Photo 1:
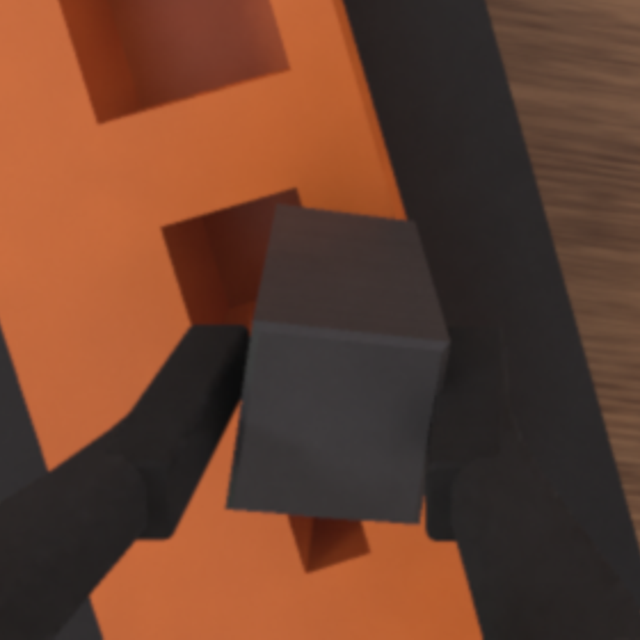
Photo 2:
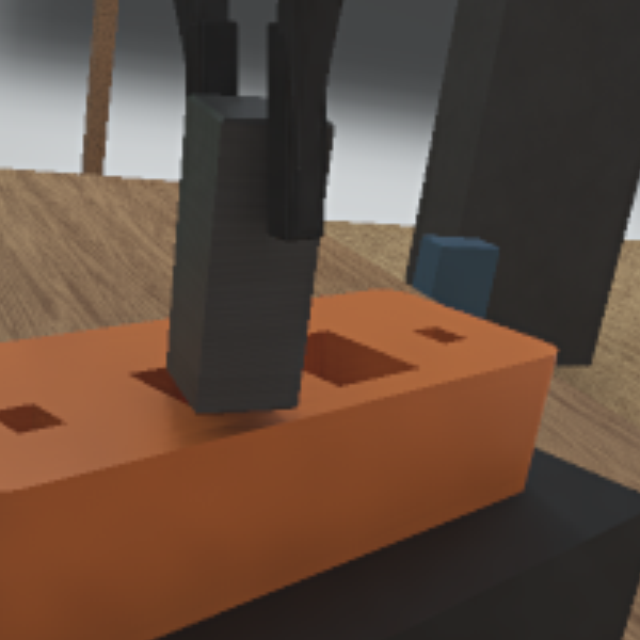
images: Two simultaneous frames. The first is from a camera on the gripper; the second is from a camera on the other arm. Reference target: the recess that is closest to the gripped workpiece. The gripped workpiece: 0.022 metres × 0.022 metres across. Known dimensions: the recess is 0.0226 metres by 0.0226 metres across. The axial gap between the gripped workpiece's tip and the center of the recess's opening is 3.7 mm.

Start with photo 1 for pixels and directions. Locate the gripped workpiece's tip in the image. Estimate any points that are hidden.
(335, 277)
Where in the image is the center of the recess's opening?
(248, 272)
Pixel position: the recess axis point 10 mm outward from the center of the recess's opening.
(241, 286)
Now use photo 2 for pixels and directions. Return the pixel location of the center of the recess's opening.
(199, 383)
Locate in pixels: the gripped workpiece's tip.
(230, 391)
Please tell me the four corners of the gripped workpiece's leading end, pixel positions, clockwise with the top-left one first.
(170, 373), (258, 369), (292, 409), (198, 415)
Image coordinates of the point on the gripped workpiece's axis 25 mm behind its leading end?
(241, 278)
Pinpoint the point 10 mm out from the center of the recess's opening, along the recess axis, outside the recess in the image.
(204, 340)
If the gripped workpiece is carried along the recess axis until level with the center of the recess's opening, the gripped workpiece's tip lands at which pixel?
(227, 407)
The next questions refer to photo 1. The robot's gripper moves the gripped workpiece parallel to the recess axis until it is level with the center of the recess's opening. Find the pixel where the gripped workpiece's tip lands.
(337, 272)
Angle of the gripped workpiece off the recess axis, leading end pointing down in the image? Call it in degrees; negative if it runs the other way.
-4
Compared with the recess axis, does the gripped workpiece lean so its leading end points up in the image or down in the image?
up
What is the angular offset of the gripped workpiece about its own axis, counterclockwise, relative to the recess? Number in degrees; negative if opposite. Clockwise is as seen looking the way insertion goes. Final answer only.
-25
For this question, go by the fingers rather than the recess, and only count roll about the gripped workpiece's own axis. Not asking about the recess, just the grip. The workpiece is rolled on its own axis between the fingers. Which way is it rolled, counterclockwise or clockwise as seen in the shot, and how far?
Clockwise, 9°
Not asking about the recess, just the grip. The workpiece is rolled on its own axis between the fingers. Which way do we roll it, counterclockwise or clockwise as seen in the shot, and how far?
Counterclockwise, 9°
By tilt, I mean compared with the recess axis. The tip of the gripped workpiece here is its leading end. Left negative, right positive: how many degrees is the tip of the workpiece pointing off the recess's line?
-3°
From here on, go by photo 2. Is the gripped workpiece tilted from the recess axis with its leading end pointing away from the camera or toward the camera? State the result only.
away
